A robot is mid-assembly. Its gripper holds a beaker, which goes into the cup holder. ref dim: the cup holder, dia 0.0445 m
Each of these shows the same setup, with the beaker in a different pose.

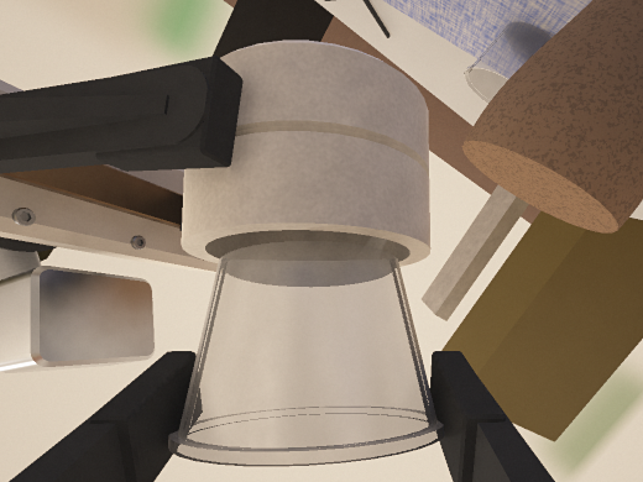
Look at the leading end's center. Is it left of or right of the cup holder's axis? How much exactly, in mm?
Right, 0.1 mm

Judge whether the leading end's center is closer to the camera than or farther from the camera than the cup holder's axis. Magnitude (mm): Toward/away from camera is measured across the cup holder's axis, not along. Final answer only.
0.0 mm

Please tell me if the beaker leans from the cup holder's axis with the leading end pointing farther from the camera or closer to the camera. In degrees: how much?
Farther, 4°

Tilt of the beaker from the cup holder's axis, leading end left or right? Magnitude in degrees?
Left, 1°

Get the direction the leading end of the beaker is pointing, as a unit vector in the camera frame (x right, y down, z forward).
[-0.03, -0.99, 0.16]

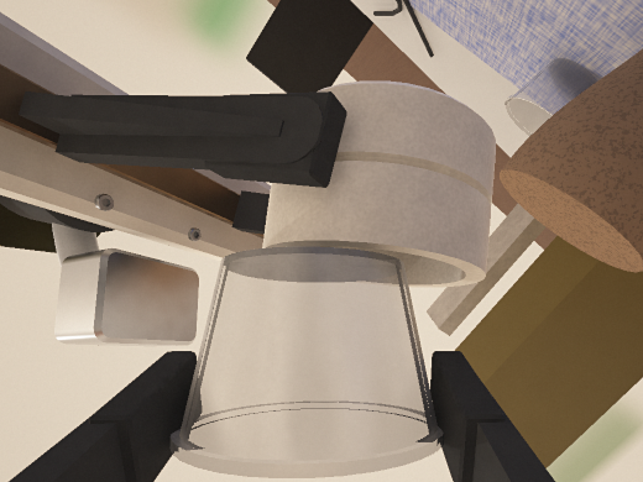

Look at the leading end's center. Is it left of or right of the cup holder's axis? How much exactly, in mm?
Left, 13.3 mm

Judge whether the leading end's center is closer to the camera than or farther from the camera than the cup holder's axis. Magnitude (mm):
Closer, 8.9 mm

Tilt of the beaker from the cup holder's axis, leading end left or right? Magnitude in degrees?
Left, 6°

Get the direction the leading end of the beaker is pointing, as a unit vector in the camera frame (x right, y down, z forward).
[0.00, -0.99, 0.10]

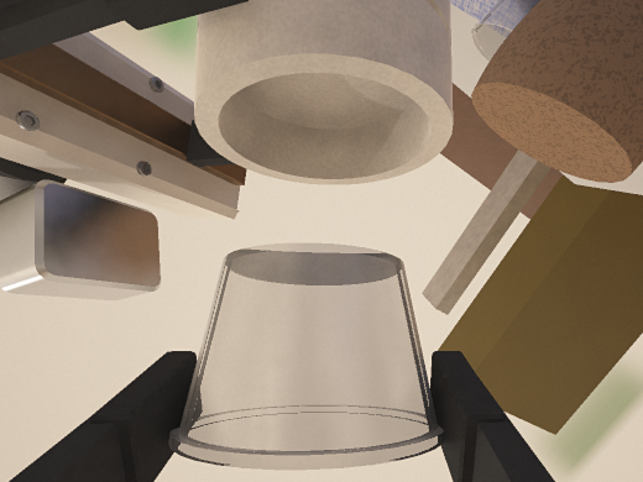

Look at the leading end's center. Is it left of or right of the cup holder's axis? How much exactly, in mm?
Left, 2.2 mm

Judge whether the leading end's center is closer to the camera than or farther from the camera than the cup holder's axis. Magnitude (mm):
Farther, 5.2 mm

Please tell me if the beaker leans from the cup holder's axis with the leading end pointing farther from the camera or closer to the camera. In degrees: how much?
Farther, 3°

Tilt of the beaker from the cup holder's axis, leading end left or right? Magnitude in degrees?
0°

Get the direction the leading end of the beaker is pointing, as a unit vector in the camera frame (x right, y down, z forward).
[0.00, -0.99, 0.14]

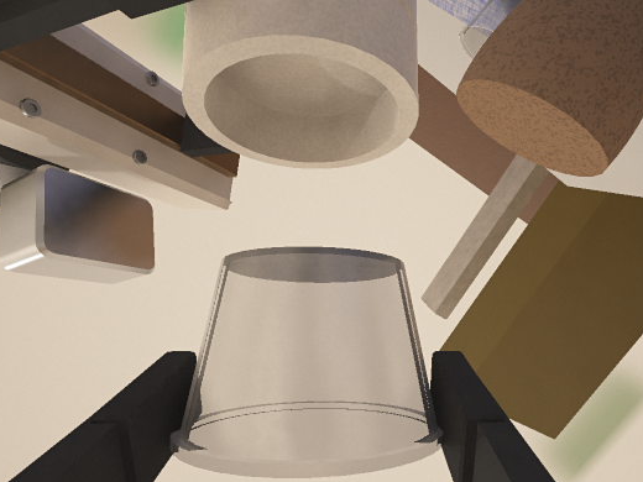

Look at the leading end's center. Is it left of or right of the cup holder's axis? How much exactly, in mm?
Right, 2.7 mm

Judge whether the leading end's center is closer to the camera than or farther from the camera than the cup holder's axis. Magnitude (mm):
Closer, 2.8 mm

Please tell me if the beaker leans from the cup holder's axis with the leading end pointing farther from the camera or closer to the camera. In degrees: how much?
0°

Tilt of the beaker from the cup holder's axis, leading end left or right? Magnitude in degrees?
0°

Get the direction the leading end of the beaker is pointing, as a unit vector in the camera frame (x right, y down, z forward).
[0.00, -0.99, 0.10]
